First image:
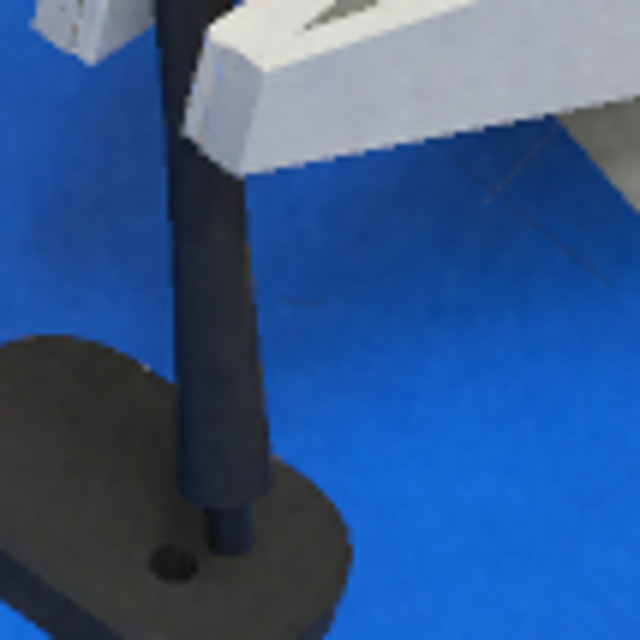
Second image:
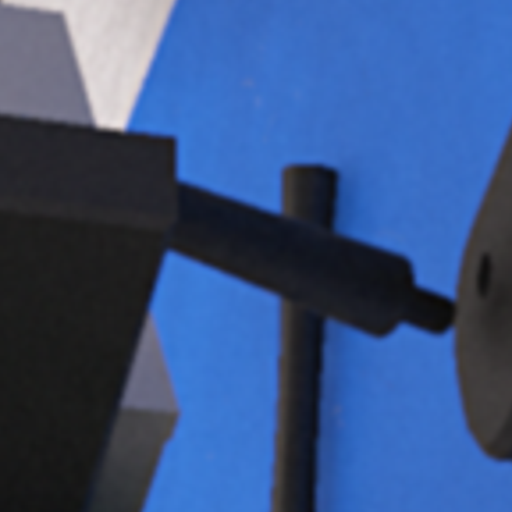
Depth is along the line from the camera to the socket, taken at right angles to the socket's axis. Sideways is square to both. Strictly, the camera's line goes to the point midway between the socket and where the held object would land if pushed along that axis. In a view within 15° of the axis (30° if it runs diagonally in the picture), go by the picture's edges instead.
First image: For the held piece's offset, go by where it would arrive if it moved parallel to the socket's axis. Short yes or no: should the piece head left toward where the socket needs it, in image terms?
Yes
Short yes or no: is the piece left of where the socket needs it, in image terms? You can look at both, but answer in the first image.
No
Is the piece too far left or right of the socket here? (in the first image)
right
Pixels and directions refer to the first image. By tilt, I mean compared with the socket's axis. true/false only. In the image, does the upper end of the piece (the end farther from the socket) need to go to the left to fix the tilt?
false
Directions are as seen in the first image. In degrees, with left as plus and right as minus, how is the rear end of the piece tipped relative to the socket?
+17°
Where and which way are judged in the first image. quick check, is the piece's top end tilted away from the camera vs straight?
yes
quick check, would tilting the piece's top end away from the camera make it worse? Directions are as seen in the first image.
yes
